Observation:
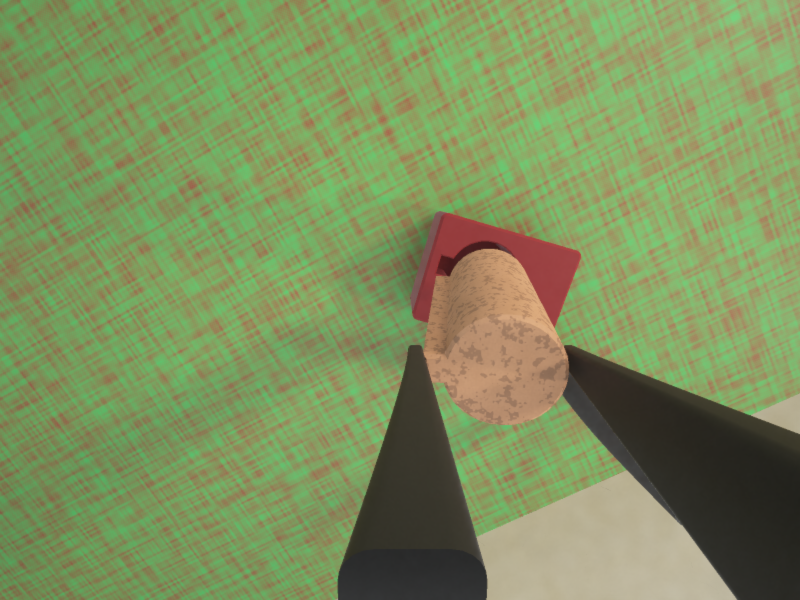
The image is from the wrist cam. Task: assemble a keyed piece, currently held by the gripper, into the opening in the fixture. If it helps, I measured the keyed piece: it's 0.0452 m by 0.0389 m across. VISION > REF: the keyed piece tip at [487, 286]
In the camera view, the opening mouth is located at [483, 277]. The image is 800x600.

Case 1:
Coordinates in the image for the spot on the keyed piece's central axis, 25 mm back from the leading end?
[490, 303]
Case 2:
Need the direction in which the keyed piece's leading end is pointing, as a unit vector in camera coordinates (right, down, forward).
[0.13, -0.34, 0.93]
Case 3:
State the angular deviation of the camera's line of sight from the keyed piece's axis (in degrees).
18
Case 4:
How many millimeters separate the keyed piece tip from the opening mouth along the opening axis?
Unclear from nearly end-on: probably 9 to 35 mm. A look from the side would help.
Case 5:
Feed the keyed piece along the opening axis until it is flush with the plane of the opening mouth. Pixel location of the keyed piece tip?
[478, 278]
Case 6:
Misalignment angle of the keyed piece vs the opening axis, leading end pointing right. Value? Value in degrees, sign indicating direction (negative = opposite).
7
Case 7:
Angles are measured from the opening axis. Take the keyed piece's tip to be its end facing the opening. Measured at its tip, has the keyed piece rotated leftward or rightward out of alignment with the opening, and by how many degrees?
Rightward, 7°
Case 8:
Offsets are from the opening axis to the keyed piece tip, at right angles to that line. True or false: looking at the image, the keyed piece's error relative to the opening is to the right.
False
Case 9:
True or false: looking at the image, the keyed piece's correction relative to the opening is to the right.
True
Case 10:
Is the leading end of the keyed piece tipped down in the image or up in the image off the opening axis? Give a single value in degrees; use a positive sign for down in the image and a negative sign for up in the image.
-7
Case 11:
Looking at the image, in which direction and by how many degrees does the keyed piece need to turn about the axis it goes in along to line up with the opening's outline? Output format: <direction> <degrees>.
clockwise 16
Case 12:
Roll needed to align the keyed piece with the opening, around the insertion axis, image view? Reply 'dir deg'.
cw 16
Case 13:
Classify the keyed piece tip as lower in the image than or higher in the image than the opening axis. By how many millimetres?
0.5 mm lower
